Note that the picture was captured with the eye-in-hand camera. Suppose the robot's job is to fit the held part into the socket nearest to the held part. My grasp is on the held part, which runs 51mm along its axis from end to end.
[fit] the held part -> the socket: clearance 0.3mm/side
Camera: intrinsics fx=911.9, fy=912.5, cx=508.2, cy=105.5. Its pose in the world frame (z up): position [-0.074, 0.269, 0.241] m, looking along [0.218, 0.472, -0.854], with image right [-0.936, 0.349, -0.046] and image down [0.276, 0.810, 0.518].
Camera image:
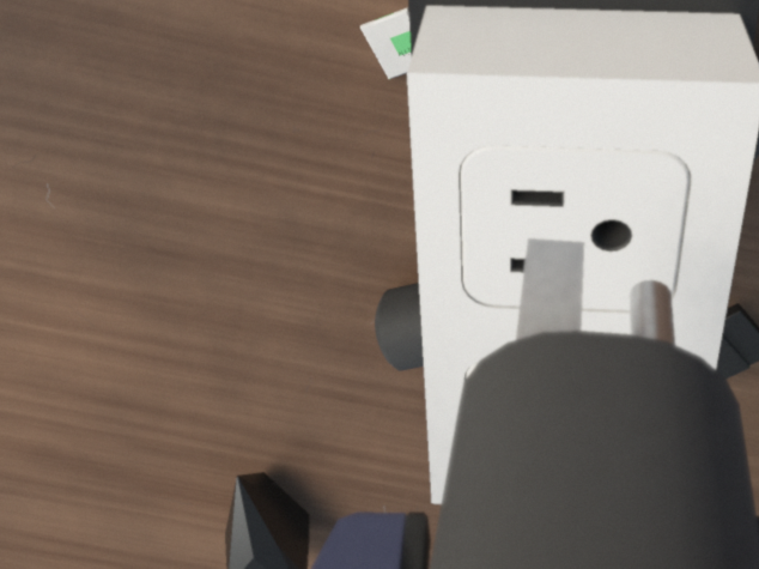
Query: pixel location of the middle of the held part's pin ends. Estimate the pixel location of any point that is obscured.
(598, 289)
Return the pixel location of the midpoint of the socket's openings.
(571, 234)
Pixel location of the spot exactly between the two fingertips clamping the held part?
(587, 525)
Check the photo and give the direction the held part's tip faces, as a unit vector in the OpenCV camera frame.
[0.09, -0.52, 0.85]
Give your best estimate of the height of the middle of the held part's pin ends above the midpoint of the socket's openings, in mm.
26.2 mm
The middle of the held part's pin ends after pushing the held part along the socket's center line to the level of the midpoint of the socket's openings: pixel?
(591, 159)
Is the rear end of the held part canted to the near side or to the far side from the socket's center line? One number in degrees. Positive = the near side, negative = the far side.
0
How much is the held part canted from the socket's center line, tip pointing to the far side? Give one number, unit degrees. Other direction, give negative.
0
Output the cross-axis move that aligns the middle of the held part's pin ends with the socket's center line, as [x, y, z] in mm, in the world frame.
[6.9, 11.7, 0.0]
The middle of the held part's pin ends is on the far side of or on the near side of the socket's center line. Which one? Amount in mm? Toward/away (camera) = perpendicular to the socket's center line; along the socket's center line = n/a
near side, 13.2 mm
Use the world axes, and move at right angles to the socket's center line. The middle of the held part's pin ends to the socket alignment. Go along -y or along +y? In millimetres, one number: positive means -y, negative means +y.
-11.7
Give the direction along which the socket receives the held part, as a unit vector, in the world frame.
[0.00, 0.00, -1.00]
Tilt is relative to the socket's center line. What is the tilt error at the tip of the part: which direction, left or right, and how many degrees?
Right, 3°
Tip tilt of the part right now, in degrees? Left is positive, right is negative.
-3°
